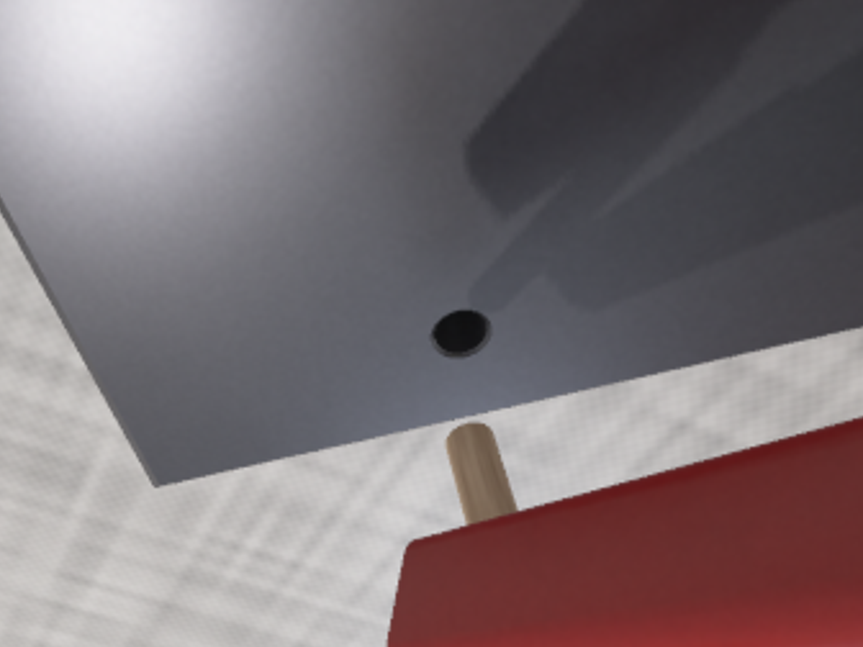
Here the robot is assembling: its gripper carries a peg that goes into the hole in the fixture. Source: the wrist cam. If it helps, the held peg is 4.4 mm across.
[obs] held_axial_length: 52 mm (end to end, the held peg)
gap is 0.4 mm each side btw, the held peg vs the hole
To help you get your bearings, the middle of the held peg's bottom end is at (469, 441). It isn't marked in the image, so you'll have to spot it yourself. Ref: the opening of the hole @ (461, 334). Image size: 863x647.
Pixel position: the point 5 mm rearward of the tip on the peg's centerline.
(480, 477)
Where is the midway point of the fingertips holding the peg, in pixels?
(469, 643)
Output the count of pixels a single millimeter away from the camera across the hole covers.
8.0
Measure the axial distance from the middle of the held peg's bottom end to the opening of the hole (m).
0.015 m
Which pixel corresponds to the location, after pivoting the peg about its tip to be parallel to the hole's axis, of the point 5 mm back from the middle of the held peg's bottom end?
(476, 479)
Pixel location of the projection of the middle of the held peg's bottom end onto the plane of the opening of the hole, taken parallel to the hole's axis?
(452, 339)
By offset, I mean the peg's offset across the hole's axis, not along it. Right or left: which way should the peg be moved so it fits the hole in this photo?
right
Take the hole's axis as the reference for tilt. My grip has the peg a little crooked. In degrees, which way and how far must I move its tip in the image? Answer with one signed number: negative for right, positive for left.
-4°
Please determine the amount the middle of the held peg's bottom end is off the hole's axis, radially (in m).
0.001 m
